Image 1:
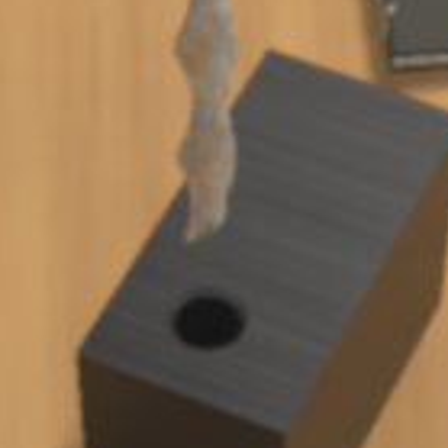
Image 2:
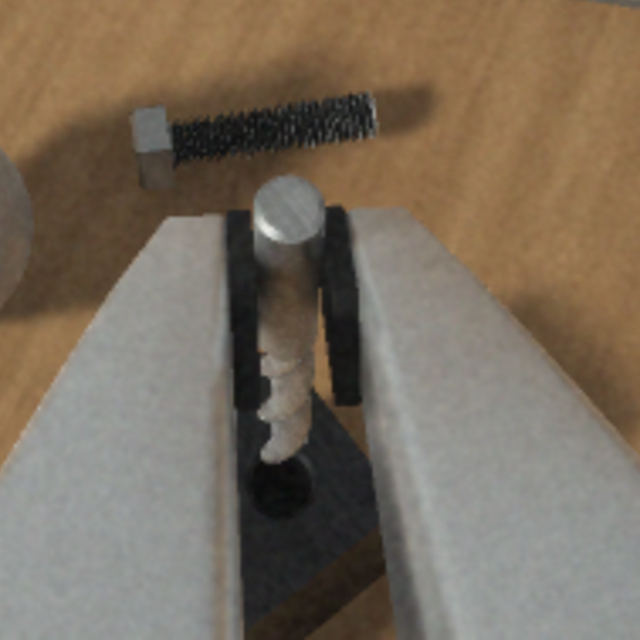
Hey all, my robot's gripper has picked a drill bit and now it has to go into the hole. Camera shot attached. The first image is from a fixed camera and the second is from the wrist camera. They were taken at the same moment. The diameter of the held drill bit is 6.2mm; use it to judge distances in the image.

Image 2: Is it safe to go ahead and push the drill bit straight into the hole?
Yes. It's lined up and straight, so push it straight in.
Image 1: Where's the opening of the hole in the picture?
(207,318)
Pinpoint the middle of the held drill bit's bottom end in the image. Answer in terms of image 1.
(205,223)
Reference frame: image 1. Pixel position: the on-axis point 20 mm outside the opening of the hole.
(207,200)
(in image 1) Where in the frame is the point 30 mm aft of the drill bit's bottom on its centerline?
(204,19)
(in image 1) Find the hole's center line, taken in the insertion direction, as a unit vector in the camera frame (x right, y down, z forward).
[0.03, 0.53, 0.85]
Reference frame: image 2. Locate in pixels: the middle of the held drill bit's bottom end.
(283,445)
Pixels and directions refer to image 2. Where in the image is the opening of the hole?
(281,482)
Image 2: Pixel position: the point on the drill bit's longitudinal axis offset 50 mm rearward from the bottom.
(287,291)
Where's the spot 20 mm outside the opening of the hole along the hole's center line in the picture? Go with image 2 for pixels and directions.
(282,435)
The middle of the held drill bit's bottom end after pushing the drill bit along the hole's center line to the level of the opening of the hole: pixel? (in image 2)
(282,483)
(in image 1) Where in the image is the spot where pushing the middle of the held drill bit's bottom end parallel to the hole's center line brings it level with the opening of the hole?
(205,318)
